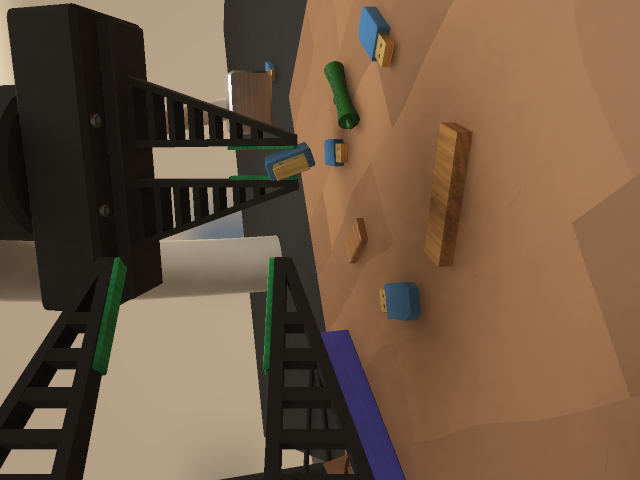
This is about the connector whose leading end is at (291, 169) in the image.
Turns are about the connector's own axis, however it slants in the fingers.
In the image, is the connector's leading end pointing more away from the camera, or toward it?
toward
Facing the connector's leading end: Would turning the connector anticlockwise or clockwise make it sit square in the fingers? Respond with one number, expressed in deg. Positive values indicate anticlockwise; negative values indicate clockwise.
-19
